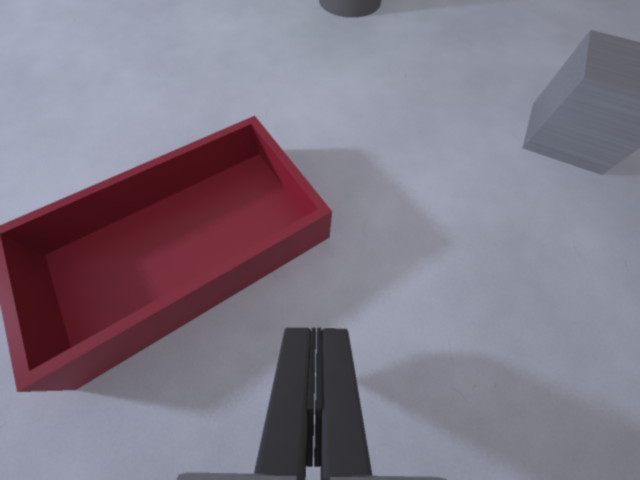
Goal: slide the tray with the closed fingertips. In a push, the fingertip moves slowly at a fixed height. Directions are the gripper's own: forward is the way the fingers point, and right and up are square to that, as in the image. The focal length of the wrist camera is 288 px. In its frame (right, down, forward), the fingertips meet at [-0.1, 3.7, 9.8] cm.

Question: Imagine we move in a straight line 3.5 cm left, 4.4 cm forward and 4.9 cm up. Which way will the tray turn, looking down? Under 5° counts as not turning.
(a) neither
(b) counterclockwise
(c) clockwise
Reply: b

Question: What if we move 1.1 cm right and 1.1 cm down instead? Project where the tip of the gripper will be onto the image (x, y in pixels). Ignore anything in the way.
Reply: [347, 378]
